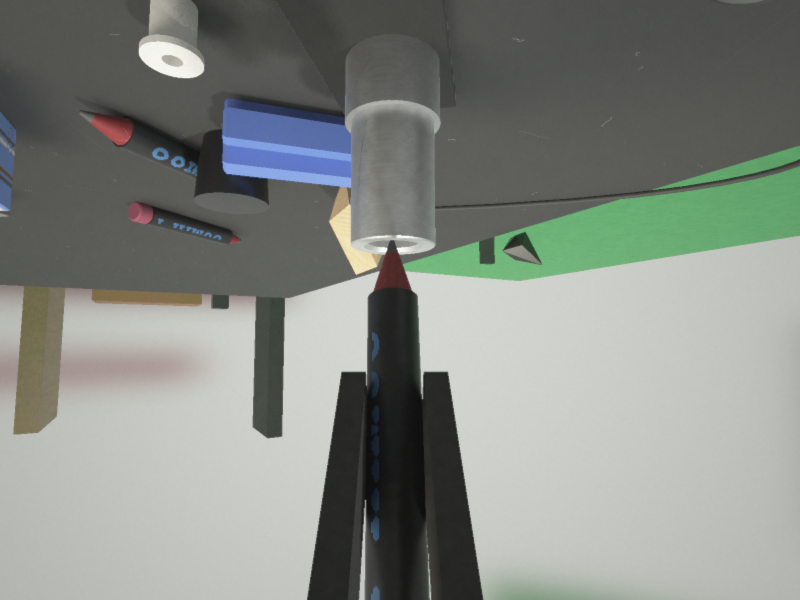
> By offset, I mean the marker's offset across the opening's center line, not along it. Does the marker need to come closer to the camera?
No.
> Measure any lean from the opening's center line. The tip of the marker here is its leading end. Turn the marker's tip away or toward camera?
toward
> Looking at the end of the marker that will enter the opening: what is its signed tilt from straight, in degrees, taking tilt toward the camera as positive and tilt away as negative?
-19°
